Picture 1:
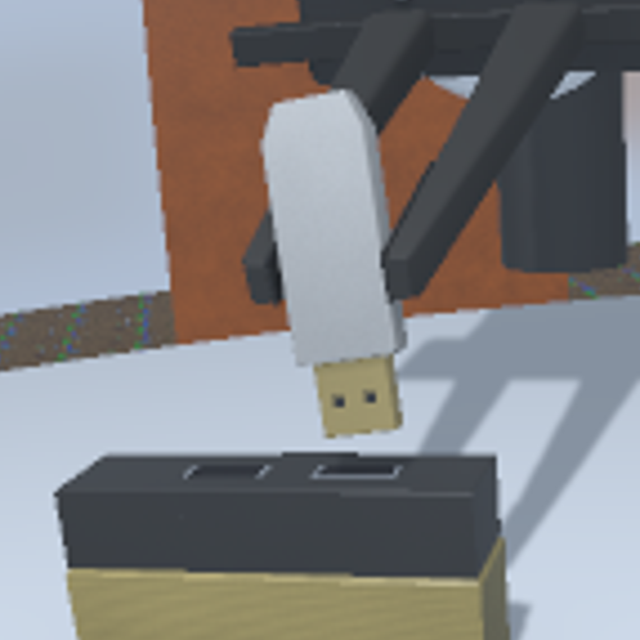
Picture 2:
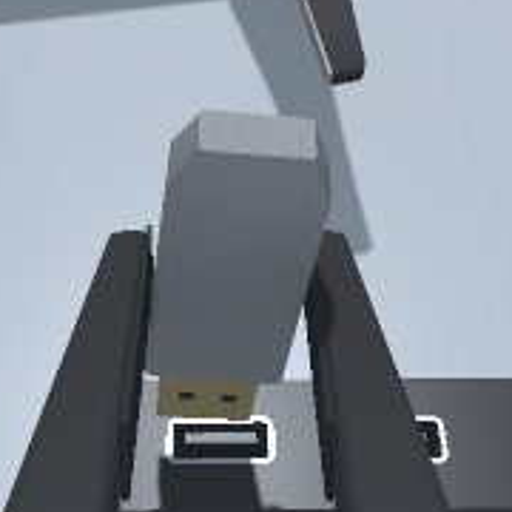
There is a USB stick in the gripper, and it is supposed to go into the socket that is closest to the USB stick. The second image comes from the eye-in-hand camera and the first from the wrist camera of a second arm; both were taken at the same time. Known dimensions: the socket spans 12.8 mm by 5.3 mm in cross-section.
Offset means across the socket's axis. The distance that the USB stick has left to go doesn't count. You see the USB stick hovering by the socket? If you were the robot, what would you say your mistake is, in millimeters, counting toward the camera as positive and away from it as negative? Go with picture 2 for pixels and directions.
-0.8 mm

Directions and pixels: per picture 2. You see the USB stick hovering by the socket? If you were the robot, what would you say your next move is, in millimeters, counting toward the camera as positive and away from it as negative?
+0.8 mm

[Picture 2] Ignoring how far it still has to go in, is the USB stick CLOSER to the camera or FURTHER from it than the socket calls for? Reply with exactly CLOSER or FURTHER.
FURTHER

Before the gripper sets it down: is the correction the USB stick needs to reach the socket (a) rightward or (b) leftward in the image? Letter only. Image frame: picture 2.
a

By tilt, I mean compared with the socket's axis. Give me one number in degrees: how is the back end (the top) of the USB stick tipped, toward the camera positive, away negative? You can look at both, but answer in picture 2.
+7°

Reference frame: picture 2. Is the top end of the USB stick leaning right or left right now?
Right
